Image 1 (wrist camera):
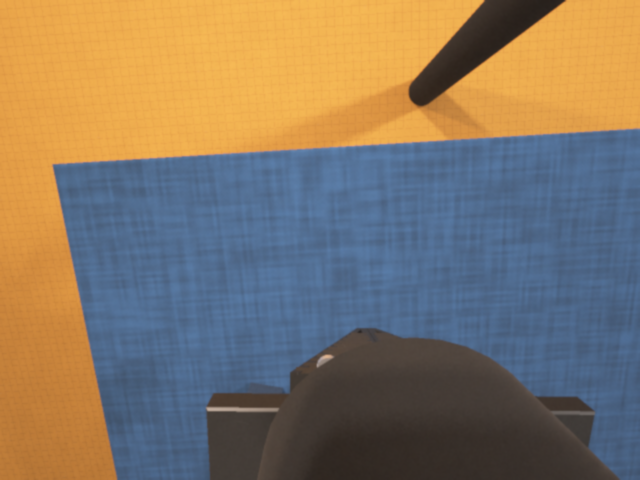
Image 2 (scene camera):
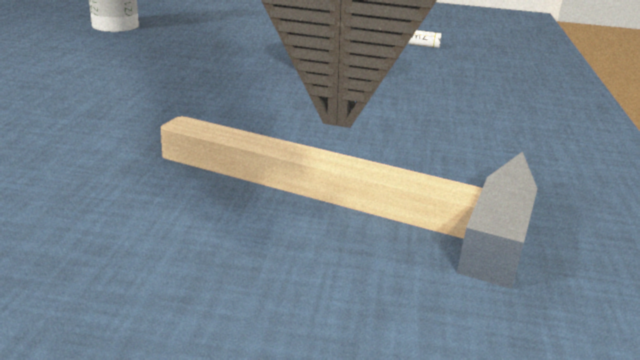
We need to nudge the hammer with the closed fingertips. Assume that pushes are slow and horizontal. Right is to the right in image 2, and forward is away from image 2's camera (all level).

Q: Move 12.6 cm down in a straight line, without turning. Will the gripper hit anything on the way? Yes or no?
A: Yes
